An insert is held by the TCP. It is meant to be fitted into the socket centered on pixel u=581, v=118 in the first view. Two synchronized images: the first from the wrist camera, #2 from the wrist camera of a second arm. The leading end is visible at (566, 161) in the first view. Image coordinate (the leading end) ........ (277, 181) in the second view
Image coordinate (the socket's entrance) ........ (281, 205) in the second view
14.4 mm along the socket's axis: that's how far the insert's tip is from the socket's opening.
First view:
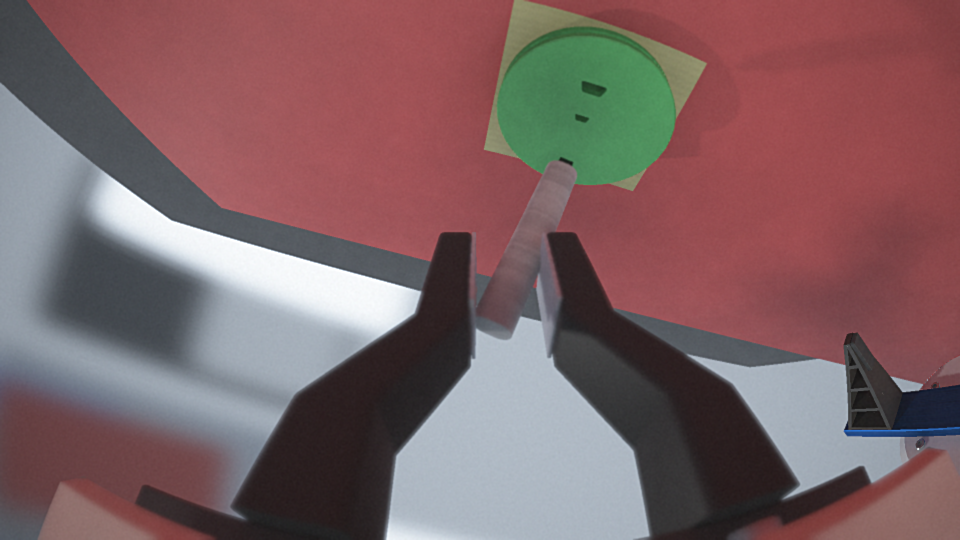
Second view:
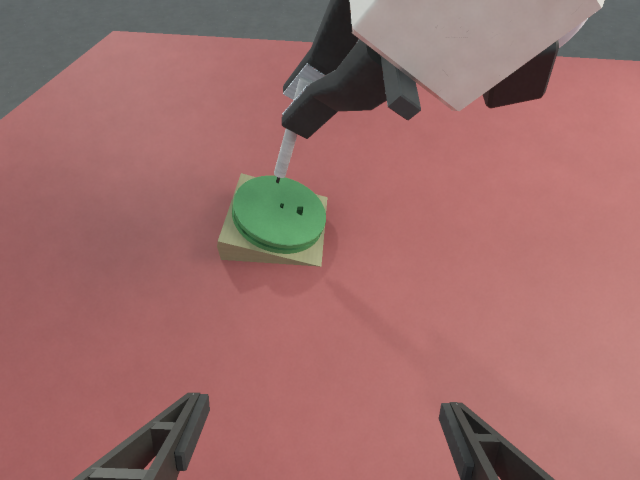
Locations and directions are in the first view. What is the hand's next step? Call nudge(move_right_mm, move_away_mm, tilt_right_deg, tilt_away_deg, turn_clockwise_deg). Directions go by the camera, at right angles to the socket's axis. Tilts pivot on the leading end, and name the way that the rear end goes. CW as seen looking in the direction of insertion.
nudge(3.9, -5.1, 12, 4, 1)
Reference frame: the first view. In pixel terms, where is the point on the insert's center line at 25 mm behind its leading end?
(539, 221)
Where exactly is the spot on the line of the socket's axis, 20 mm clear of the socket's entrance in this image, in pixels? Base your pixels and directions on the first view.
(580, 161)
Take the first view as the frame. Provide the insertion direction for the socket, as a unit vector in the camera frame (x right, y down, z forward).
[0.20, -0.82, 0.54]
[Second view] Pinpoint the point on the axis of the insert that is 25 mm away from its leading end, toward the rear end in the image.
(289, 139)
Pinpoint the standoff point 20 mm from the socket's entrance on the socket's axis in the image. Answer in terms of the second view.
(290, 179)
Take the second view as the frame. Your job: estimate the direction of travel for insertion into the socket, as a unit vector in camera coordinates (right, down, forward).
[-0.29, 0.62, 0.73]
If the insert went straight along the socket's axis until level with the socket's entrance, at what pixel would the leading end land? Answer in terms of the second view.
(272, 200)
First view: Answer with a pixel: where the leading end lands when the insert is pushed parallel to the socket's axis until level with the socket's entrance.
(568, 131)
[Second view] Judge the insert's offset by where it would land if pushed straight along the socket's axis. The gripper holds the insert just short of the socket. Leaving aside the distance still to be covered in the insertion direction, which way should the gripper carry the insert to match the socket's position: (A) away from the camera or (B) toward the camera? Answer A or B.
B
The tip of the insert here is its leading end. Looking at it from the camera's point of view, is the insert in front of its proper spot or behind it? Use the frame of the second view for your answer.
behind
